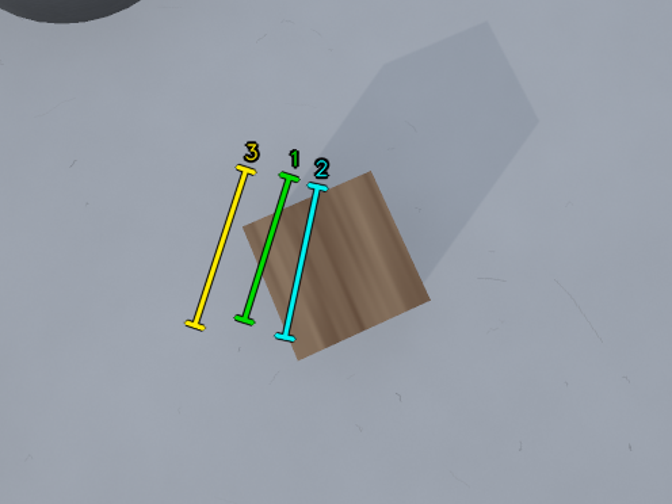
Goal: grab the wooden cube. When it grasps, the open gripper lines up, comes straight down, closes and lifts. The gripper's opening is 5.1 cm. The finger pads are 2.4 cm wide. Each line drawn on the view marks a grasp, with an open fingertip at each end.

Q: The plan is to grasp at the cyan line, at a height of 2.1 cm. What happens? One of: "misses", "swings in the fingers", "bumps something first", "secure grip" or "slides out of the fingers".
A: bumps something first
